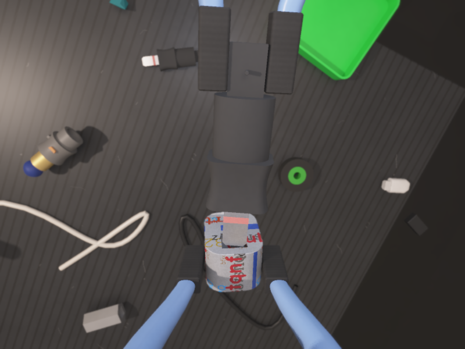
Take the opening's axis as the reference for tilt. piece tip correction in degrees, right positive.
2.8

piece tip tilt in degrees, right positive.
-2.8

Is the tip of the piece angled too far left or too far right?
Too far left

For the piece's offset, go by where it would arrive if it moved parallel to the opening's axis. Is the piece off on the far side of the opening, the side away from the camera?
No

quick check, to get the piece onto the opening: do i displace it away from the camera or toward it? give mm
away from the camera, 3.2 mm

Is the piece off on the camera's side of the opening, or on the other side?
the camera's side

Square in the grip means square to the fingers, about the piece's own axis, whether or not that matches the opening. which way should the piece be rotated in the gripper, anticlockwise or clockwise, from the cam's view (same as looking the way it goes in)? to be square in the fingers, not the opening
anticlockwise

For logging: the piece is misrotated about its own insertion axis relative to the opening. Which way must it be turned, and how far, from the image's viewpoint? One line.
counterclockwise 7.7 degrees
